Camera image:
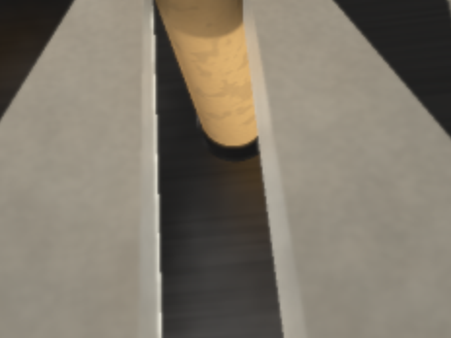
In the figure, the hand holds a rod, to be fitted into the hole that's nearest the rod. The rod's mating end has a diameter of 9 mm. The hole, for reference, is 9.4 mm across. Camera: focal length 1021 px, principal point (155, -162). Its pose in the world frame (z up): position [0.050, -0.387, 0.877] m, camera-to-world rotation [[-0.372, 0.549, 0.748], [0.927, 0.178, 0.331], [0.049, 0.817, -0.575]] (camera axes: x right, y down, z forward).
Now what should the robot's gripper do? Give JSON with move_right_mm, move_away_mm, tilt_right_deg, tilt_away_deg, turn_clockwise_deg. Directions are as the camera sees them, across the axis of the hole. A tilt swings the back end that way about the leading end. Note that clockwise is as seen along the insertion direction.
{"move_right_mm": -0.1, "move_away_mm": -0.1, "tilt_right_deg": 0, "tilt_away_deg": 0, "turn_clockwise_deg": 0}
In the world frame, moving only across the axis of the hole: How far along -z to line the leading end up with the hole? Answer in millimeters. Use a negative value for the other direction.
-0.2
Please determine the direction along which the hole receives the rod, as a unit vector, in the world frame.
[0.85, 0.52, 0.00]
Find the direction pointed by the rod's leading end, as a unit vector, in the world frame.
[0.85, 0.52, 0.01]
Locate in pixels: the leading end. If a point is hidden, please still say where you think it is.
(234, 115)
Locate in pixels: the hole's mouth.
(235, 122)
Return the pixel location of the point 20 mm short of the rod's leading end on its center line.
(217, 56)
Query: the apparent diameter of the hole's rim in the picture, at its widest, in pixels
69 px
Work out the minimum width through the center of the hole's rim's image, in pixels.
68 px
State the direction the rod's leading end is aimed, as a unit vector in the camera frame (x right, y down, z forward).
[0.16, 0.57, 0.81]
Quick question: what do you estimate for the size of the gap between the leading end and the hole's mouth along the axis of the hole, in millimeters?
2.1 mm
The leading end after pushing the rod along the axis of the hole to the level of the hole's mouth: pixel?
(235, 121)
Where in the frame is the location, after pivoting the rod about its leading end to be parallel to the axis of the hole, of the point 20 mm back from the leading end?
(216, 57)
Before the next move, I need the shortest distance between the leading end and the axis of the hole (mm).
0.2 mm
